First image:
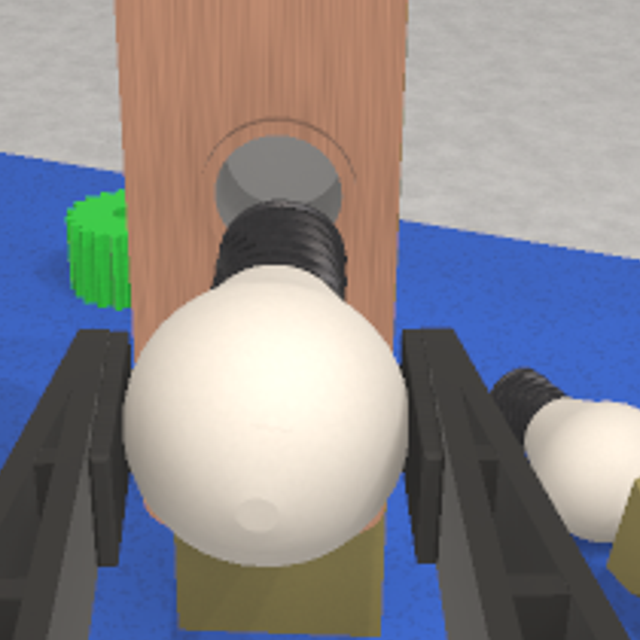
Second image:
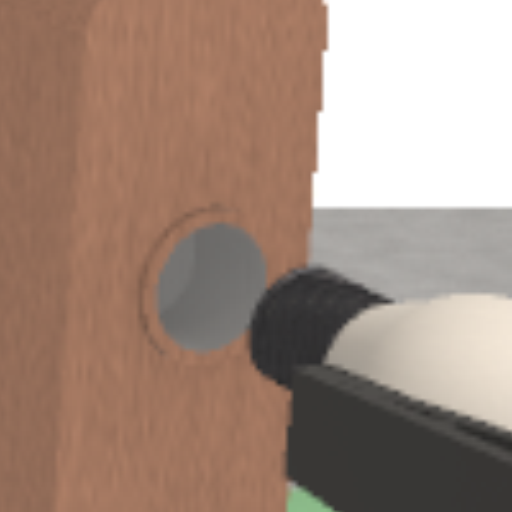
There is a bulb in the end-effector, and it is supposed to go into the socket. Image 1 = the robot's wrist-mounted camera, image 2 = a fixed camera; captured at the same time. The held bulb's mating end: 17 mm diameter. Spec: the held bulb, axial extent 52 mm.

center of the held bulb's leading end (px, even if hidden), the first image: (282,253)
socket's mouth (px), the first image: (278,195)
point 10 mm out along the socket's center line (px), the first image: (274,224)
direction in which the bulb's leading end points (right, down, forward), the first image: [0.05, -0.57, 0.82]
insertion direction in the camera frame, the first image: [0.06, -0.49, 0.87]
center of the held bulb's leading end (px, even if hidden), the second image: (297,323)
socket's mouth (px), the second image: (211,287)
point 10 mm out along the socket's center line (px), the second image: (254,305)
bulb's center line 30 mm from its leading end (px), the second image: (439,402)
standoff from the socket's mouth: 17.5 mm
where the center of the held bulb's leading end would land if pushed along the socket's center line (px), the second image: (221,291)
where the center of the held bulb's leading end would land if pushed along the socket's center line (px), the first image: (289,200)

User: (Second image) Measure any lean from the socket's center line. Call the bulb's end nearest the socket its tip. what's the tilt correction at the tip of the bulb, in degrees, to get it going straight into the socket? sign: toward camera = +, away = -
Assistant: -2°

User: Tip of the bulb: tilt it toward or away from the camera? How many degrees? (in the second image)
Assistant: Away, 2°

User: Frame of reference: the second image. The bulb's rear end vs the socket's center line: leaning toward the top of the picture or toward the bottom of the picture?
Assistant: down

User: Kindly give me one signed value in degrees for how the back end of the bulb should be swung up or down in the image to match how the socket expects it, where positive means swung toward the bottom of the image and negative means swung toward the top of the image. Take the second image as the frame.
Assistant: -5°

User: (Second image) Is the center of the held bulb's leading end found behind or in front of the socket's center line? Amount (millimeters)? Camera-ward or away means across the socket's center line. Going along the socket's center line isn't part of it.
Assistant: behind, 1.7 mm

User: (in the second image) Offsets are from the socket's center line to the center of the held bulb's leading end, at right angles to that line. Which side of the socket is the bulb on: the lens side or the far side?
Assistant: the far side
